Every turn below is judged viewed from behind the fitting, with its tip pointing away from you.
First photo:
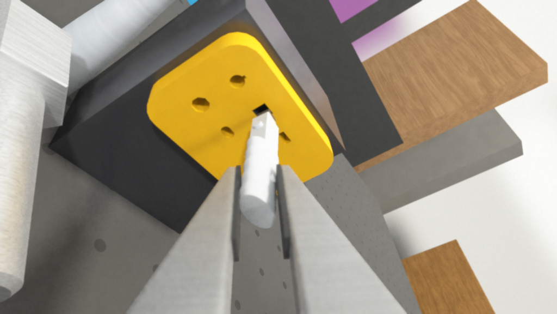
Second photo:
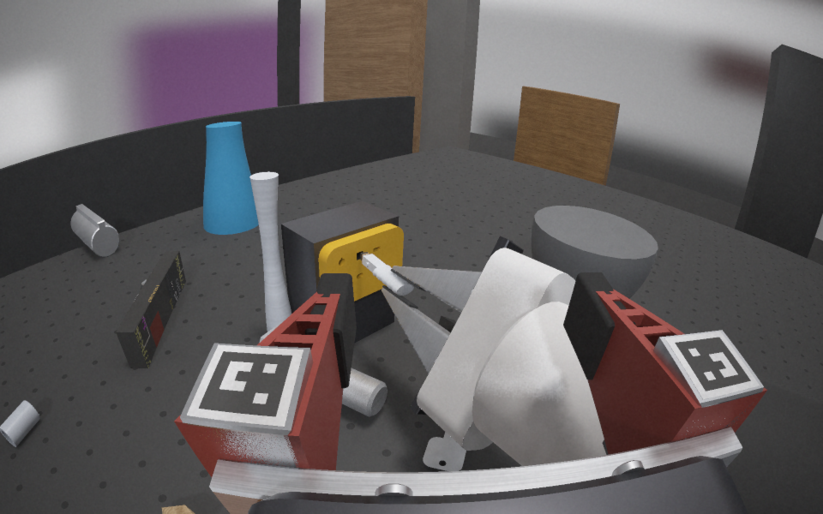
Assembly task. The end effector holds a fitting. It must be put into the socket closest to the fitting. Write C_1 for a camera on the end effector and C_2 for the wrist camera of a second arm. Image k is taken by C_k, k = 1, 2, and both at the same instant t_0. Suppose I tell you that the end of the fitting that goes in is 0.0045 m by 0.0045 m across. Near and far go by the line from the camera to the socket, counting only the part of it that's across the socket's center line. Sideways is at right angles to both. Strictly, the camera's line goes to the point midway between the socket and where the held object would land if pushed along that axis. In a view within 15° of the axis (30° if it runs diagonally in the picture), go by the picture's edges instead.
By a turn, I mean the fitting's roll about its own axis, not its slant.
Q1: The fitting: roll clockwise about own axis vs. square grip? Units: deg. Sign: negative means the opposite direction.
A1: -29
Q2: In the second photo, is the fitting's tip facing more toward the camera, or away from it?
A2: away
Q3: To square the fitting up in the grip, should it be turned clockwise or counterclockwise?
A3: clockwise
